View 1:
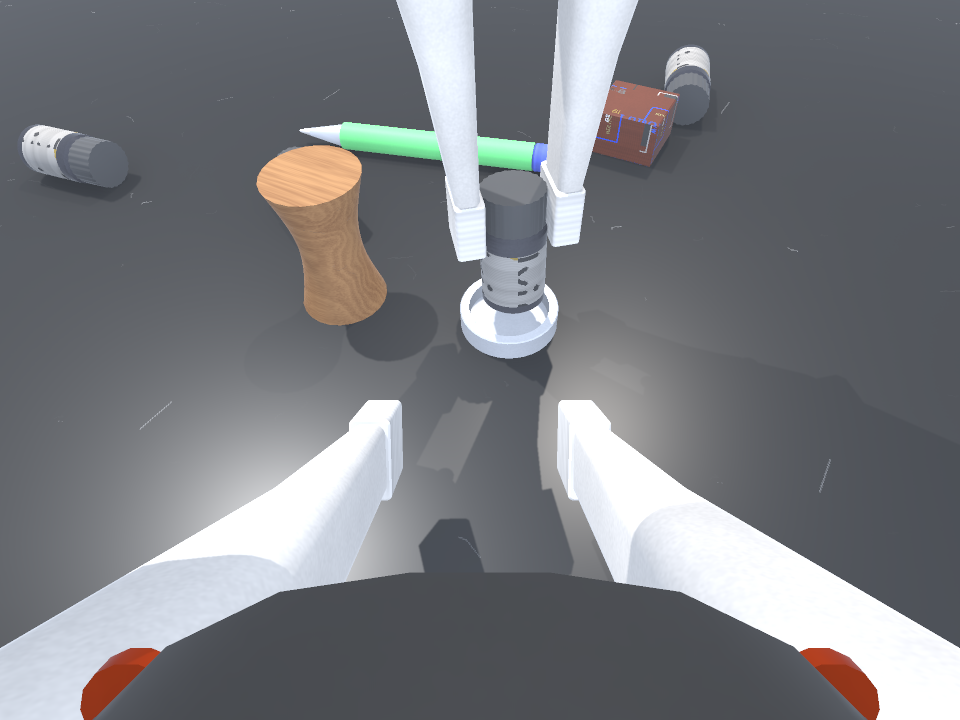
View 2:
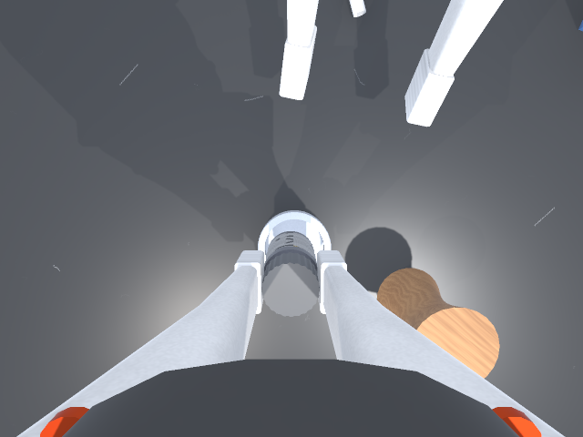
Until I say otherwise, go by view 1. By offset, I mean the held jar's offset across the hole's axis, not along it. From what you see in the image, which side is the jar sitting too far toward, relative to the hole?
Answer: The right
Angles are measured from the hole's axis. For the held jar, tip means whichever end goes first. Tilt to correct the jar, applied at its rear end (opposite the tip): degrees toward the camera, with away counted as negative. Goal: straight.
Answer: 5°
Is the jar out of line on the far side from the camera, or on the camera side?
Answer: On the far side from the camera, 1.4 mm.
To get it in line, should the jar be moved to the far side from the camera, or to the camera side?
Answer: To the camera side, 1.4 mm.
